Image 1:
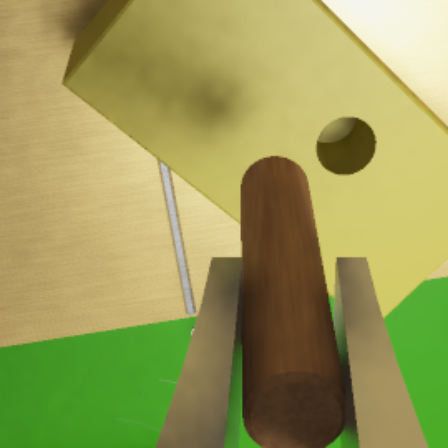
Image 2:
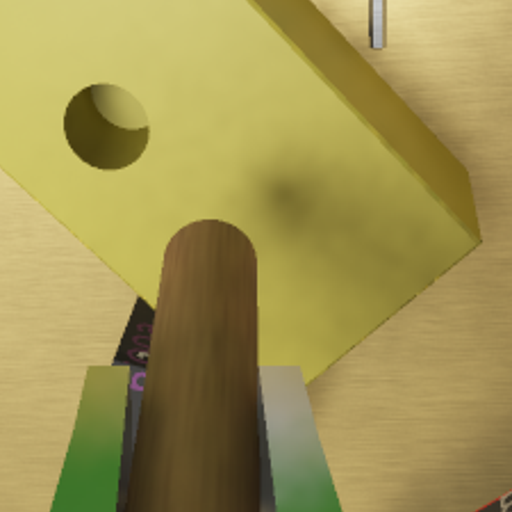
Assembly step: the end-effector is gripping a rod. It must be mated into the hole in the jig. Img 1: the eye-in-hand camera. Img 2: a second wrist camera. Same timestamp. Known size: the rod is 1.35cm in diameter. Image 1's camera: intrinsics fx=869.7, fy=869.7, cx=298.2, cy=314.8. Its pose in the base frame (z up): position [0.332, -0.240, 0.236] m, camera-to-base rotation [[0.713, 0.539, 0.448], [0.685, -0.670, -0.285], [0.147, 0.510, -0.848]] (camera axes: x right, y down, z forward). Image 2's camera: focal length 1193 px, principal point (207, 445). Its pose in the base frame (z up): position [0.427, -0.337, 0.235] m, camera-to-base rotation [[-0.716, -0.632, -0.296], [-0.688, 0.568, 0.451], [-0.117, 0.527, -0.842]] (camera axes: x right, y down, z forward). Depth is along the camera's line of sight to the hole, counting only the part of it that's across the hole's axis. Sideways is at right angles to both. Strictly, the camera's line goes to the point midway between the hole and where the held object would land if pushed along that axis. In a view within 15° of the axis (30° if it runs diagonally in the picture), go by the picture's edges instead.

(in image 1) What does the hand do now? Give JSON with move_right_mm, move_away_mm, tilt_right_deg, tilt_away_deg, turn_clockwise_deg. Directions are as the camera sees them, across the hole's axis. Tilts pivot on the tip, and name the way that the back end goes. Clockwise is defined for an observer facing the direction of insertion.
{"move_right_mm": 17.8, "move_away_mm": 14.9, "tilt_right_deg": 5, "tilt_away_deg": 2, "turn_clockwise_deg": 0}
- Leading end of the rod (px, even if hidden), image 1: (274, 186)
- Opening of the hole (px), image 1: (346, 146)
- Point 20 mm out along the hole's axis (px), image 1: (363, 177)
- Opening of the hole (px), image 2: (106, 127)
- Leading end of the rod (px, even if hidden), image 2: (210, 261)
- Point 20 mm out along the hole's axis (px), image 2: (82, 166)
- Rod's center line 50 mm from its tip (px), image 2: (197, 444)
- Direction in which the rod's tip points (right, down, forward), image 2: [0.03, -0.52, 0.85]
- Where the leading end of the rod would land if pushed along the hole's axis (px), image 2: (236, 171)
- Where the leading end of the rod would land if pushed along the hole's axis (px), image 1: (254, 123)
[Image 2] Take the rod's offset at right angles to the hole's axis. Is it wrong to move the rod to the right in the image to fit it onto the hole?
Yes
